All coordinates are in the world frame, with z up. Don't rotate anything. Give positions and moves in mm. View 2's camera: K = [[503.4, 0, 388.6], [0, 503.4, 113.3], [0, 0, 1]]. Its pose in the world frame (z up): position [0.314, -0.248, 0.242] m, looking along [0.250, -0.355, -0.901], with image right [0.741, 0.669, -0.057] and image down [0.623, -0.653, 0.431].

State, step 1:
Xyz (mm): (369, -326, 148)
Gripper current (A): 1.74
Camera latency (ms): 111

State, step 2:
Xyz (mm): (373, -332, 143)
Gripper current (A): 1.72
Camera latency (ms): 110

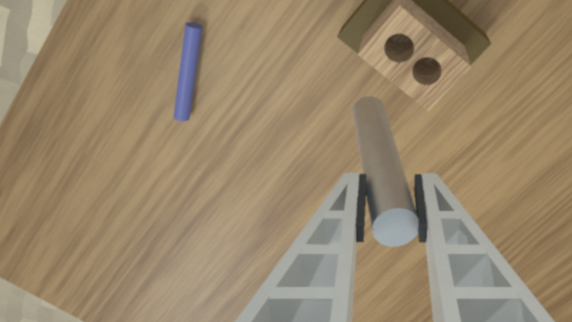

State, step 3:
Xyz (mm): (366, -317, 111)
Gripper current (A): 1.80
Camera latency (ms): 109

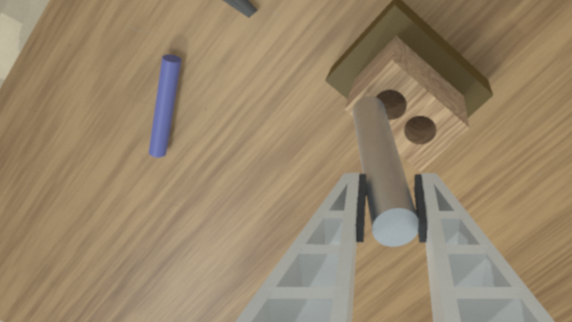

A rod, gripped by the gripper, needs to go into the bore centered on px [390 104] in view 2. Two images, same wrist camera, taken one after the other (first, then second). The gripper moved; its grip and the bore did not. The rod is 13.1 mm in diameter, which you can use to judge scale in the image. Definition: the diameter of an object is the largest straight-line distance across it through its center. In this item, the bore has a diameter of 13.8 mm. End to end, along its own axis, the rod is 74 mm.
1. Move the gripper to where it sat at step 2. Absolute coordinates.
(373, -332, 143)

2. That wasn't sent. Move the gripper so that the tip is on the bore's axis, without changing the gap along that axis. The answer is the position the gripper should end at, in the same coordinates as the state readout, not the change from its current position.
(372, -311, 111)
